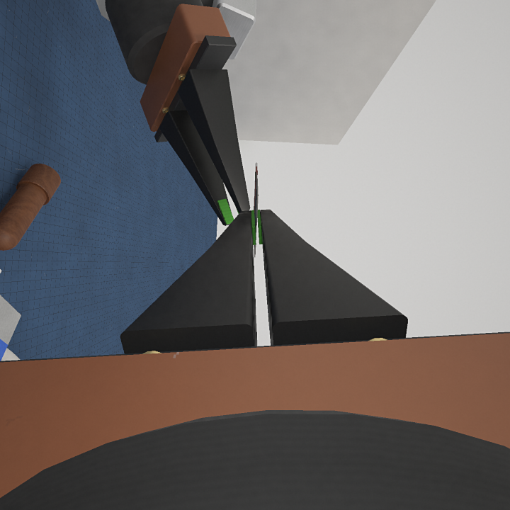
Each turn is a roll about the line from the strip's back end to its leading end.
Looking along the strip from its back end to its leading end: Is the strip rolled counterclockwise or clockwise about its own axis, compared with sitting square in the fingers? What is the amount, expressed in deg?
Clockwise, 5 degrees

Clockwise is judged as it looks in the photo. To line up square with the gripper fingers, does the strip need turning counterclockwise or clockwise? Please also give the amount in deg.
Counterclockwise, 5 degrees
